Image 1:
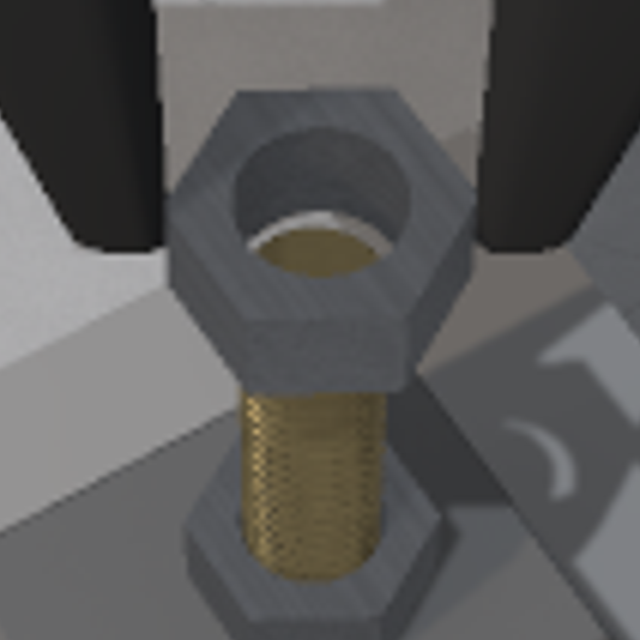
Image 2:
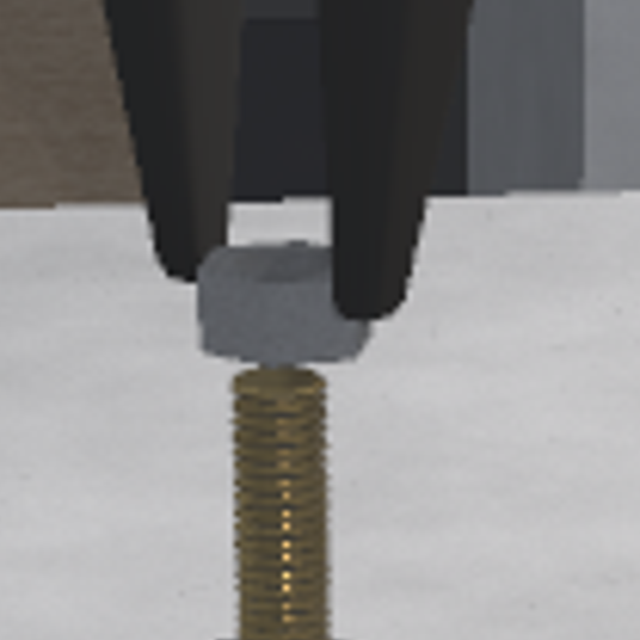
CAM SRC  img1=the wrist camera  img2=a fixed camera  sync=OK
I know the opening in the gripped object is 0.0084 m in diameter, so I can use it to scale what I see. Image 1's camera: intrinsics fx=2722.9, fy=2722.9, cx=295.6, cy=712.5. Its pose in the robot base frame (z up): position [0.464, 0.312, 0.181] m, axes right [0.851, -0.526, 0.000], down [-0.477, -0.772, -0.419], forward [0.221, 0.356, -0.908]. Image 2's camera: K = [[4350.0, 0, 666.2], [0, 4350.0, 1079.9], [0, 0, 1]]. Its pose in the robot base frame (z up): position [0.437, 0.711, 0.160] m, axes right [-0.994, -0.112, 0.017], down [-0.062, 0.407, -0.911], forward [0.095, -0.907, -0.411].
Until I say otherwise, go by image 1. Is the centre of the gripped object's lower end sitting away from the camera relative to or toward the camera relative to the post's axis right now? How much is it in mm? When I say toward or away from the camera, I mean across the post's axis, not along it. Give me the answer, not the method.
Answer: Toward, 1.3 mm

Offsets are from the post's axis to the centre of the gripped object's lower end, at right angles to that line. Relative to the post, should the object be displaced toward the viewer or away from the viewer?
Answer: Away from the viewer
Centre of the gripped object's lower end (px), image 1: [319, 283]
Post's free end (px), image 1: [314, 288]
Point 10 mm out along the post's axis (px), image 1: [315, 167]
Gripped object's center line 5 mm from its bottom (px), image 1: [320, 223]
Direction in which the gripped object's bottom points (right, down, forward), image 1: [0.00, 0.42, 0.91]
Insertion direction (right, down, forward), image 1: [0.00, 0.42, 0.91]
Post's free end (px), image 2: [278, 378]
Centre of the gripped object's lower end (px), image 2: [287, 345]
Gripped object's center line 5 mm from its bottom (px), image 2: [285, 284]
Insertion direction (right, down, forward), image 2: [-0.02, 0.91, 0.41]
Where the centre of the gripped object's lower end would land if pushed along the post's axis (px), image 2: [287, 374]
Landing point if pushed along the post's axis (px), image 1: [319, 310]

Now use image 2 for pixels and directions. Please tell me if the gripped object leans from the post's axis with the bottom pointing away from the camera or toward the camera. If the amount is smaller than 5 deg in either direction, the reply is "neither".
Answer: neither

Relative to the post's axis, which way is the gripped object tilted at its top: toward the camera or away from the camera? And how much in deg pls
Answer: 0 deg

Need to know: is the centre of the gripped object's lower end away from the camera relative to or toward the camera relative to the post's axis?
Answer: Away

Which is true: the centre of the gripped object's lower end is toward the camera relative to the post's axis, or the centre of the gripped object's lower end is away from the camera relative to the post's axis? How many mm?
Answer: Away, 1.1 mm
